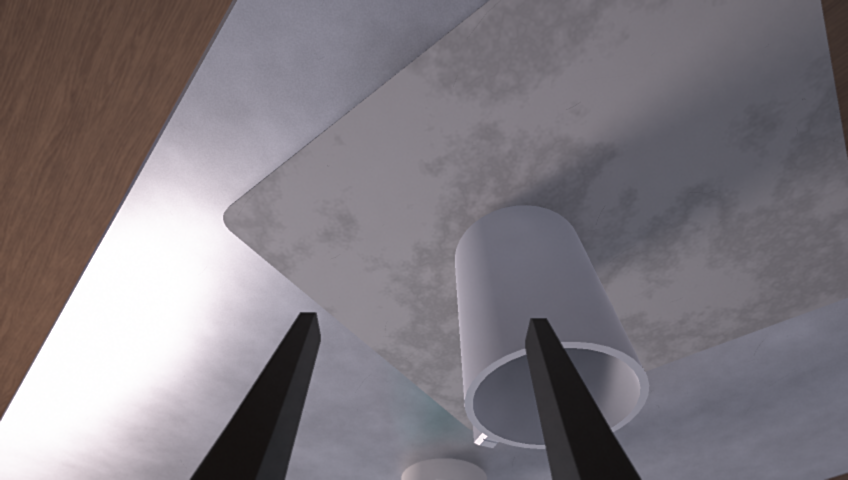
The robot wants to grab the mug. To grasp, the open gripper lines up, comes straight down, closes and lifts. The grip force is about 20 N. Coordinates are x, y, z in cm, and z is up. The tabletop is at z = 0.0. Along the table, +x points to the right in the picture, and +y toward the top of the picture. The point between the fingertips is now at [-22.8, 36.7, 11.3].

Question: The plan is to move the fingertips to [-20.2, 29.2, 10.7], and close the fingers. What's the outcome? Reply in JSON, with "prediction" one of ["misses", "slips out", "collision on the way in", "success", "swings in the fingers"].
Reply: {"prediction": "misses"}

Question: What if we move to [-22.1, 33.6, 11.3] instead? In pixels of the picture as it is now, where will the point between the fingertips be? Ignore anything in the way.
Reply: [442, 384]

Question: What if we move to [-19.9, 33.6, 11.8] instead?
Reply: [504, 397]
